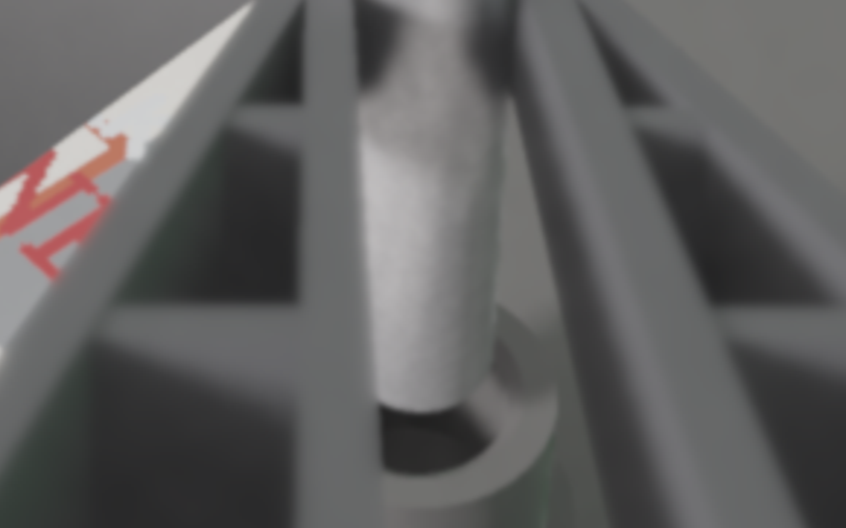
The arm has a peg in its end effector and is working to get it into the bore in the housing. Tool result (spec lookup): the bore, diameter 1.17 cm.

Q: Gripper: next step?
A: It's lined up and straight, so push it straight in.
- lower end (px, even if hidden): [418, 357]
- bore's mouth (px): [416, 388]
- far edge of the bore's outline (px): [419, 316]
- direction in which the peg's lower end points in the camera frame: [0.00, 0.80, 0.59]
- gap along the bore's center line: 3.5 mm
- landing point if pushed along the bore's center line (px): [417, 394]
